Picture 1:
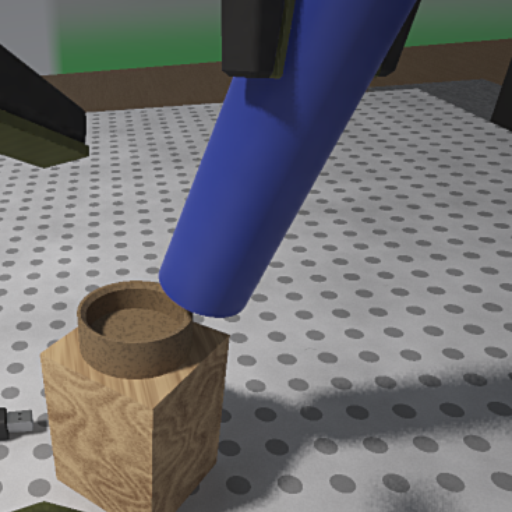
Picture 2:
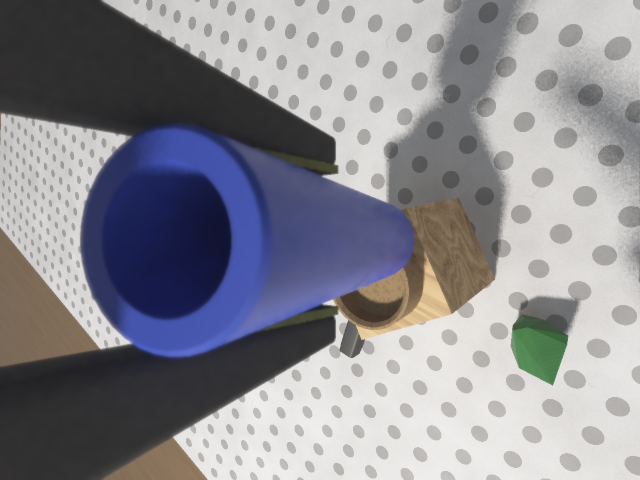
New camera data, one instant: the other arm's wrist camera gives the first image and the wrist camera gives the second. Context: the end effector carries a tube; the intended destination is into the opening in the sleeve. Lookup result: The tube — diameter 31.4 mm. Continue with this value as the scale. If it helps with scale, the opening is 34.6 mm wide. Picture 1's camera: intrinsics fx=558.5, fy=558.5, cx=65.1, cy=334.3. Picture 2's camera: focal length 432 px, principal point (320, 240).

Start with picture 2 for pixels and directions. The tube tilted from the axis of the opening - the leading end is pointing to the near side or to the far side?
Far side
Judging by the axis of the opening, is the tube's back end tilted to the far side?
No
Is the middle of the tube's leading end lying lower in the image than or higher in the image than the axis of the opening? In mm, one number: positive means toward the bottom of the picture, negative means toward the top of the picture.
-16
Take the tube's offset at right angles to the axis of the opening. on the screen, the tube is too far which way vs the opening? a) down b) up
b
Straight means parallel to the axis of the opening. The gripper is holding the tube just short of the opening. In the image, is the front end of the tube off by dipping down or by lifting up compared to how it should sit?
down
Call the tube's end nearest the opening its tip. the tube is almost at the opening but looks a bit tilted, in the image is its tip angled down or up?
its tip is angled down.
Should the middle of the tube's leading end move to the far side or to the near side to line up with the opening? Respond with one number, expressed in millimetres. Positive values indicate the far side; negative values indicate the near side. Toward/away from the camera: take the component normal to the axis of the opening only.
17
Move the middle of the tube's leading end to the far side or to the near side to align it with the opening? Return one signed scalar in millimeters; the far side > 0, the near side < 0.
17
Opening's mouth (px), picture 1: (134, 309)
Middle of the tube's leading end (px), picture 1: (202, 285)
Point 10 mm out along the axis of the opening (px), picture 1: (134, 284)
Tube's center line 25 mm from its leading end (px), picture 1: (231, 225)
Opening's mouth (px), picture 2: (366, 285)
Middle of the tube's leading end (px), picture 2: (375, 240)
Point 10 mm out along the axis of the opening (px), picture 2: (354, 290)
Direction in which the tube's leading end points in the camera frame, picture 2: [0.35, 0.00, 0.94]
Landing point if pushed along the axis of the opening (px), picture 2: (383, 237)
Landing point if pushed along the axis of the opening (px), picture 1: (201, 304)
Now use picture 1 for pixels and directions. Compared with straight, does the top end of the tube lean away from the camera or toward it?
toward
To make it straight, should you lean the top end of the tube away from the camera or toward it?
away
